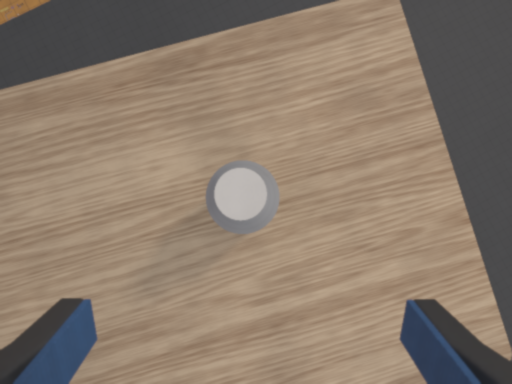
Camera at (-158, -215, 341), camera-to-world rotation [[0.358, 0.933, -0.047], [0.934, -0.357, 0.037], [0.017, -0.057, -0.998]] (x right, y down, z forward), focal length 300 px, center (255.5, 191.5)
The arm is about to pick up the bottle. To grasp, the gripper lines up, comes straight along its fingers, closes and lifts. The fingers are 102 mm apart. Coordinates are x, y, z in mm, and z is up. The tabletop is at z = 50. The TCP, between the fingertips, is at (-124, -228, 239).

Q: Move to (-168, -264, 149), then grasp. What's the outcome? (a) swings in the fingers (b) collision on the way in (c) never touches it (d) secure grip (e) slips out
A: b
